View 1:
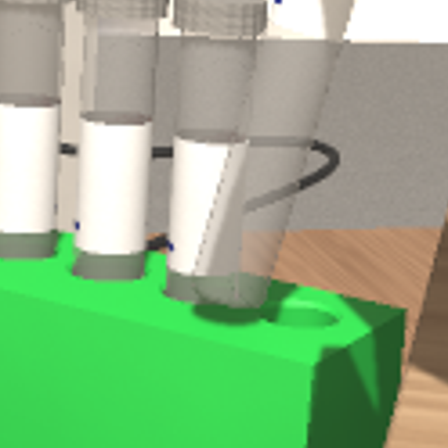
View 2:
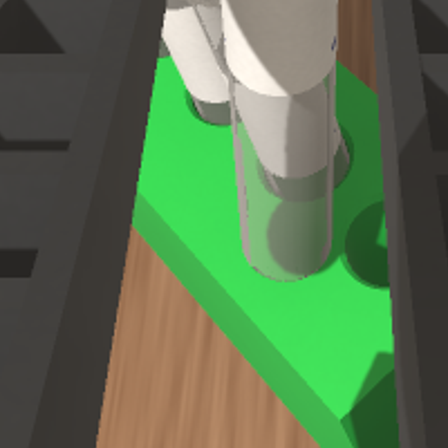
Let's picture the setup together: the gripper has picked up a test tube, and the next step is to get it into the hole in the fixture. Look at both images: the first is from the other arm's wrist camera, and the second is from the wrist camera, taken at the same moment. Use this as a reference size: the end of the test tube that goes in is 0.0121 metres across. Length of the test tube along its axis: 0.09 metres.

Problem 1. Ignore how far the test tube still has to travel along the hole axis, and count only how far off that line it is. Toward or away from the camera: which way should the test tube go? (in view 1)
Away from the camera
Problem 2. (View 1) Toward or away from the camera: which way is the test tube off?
Toward the camera
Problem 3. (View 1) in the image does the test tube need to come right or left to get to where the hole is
right
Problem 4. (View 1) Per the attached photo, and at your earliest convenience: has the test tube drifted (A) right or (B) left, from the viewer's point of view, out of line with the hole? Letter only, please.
B
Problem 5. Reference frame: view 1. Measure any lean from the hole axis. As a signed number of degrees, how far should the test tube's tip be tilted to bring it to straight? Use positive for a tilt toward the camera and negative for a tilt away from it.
-3°
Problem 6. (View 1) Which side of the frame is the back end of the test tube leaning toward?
Right
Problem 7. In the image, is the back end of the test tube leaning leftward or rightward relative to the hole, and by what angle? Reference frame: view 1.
Rightward, 12°
